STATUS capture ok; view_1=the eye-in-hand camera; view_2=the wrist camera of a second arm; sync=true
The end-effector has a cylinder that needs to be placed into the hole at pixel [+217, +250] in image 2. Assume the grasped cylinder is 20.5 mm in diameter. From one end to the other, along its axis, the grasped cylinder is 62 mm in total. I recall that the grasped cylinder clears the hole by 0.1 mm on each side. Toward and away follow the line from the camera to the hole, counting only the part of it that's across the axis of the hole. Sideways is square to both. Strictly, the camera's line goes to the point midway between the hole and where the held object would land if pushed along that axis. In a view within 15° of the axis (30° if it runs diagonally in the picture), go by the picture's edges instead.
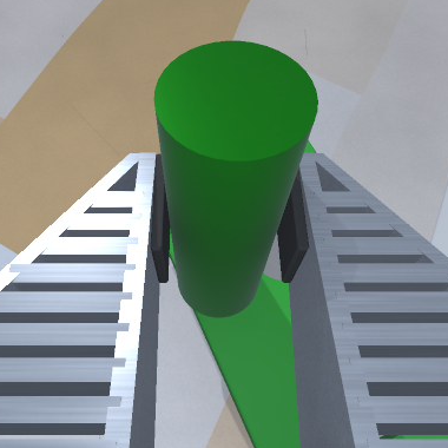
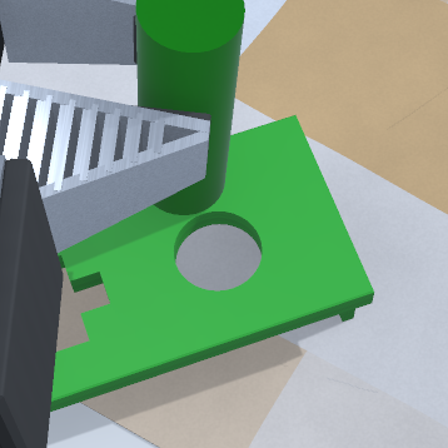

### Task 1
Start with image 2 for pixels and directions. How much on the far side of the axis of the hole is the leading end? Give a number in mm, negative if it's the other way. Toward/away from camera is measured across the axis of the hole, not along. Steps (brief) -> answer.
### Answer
Image 2: leading end at [182, 177], hole at [217, 250]
Image 1: leading end at [217, 277], hole at [284, 243]
Let g be the gap along the axis, d the offset away from image 2's camera, and s the offset to the right in image 2
s ≈ -6.4 mm
In image 2 it looks 18.0 mm out along the axis: 0.45 g + 0.89 d + 0.02 s = 18.0
In image 1 it looks -15.6 mm out along the axis: 0.41 g - 0.61 d + 0.68 s = -15.6
Solving: g = 1.6 mm, d = 19.5 mm
Final answer: 19.5

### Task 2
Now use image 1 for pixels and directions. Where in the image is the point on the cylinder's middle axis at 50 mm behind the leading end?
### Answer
[230, 153]

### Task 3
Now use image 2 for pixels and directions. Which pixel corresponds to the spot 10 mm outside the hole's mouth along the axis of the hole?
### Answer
[216, 230]

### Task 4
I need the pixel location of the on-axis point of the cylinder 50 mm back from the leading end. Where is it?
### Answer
[188, 46]

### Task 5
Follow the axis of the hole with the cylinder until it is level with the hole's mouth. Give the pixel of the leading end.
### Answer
[183, 180]

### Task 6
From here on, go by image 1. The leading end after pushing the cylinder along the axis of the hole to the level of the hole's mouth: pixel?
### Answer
[217, 279]
